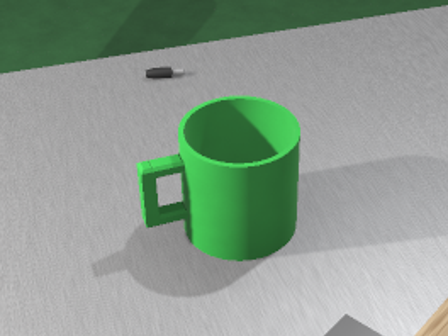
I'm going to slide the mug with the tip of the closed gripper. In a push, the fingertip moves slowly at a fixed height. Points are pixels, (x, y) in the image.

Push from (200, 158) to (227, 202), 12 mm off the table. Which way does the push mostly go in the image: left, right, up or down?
down

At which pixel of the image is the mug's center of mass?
(231, 186)

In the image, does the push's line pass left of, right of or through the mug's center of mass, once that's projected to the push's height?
Through it

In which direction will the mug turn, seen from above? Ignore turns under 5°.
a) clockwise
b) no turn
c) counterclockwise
b
